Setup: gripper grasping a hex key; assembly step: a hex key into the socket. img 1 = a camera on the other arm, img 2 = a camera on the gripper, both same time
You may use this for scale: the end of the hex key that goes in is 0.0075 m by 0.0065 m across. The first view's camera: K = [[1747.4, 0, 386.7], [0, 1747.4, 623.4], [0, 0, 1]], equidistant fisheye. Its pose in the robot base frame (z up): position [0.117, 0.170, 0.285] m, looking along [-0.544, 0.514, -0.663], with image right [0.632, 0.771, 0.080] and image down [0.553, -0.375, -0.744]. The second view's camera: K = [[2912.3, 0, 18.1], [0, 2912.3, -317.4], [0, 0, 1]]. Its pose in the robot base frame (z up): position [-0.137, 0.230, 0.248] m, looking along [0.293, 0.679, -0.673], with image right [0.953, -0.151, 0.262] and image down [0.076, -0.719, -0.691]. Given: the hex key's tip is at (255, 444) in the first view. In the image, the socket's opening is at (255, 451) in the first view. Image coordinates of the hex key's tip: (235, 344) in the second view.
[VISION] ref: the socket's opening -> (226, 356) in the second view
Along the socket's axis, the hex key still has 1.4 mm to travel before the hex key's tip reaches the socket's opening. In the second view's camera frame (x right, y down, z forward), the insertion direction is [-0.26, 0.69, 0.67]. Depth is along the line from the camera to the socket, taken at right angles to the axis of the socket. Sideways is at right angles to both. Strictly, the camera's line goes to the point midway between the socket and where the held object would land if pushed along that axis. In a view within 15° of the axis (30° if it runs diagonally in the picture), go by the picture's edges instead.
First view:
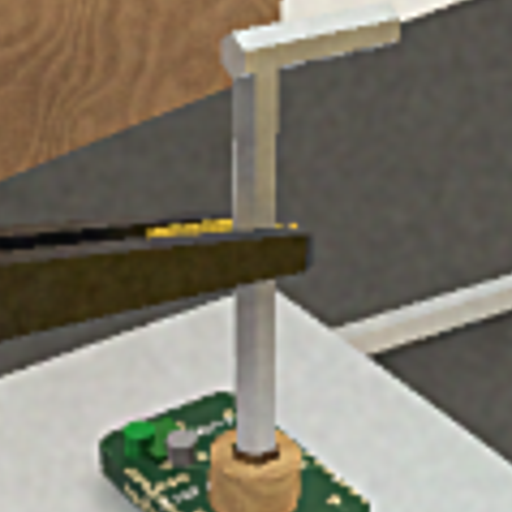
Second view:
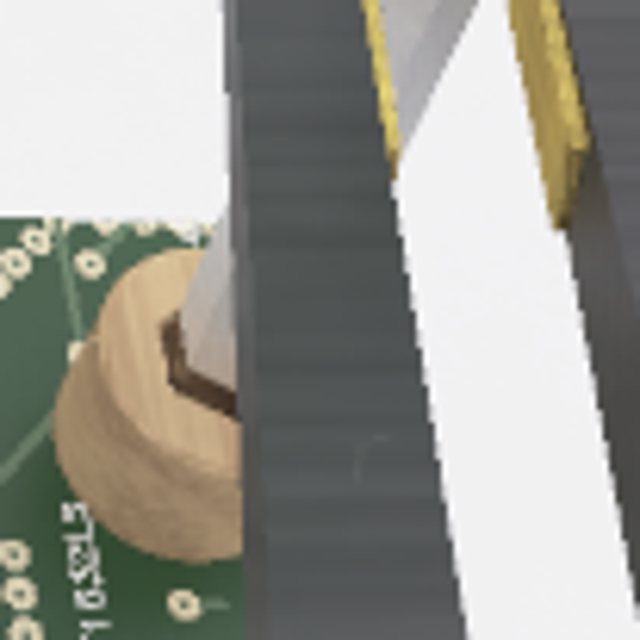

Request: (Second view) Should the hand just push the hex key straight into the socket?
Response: Not yet. Swing the hex key's top 3° right and 2° away from the camera, pivoting on its leading end. Turn it 3° counterclockwise, as seen from its top. Then slide it straight in.
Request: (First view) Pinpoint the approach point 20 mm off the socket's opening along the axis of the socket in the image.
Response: (259, 352)
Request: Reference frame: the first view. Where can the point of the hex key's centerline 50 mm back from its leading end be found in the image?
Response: (254, 173)
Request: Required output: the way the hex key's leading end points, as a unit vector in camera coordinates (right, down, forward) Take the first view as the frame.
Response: [-0.04, 0.78, 0.63]
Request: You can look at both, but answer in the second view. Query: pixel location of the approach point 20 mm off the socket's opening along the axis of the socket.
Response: (341, 157)
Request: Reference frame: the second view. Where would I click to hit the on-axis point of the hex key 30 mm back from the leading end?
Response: (382, 28)
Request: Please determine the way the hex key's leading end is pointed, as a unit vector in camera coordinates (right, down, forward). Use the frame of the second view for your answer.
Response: [-0.20, 0.69, 0.69]
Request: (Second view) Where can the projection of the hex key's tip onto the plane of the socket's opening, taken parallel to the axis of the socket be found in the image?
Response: (228, 357)
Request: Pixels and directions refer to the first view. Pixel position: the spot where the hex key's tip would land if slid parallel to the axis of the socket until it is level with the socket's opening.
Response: (255, 451)
